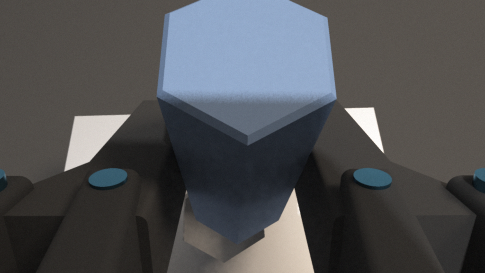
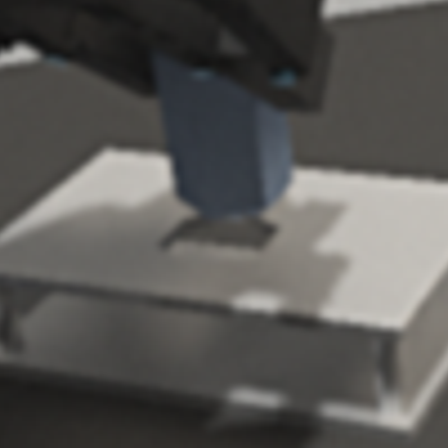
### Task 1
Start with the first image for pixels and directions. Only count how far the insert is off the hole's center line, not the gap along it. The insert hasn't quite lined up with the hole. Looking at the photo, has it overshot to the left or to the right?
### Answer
It has overshot to the right.
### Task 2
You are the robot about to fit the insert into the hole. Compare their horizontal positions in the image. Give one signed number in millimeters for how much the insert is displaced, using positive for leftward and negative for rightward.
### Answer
-4 mm
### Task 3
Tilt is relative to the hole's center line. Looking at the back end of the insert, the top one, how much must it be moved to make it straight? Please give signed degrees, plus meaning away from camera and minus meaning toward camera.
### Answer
+4°
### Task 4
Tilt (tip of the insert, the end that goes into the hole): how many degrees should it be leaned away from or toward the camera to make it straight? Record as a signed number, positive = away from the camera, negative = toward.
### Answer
-4°
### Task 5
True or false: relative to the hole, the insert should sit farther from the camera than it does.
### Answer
False
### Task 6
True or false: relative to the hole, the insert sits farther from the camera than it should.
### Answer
True
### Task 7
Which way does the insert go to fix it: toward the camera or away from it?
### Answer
Toward the camera, 1 mm.
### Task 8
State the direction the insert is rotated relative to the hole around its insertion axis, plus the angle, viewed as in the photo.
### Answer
clockwise, 2°
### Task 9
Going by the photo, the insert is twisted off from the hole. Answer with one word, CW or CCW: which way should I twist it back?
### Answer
CCW
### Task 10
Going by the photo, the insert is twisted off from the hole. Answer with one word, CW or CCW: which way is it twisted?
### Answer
CW
